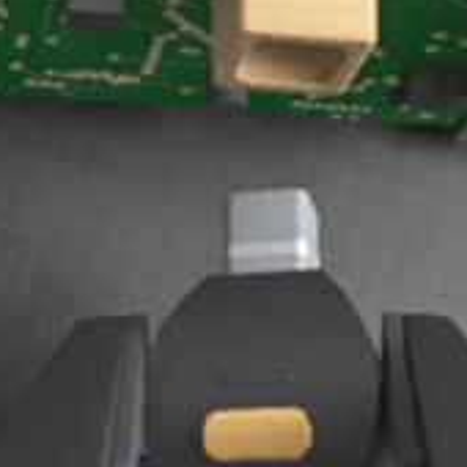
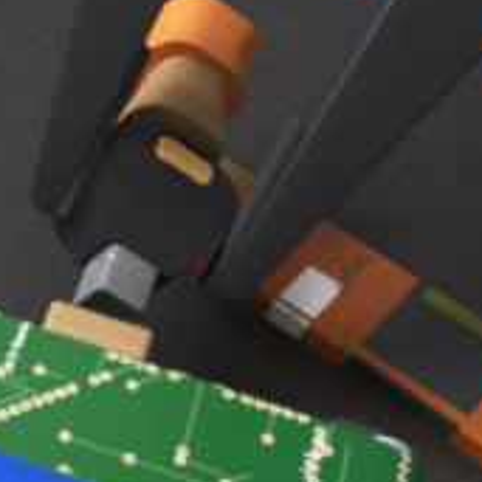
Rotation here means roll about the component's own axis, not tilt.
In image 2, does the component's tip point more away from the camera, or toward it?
Toward

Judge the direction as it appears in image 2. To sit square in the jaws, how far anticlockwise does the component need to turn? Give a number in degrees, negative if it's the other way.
11
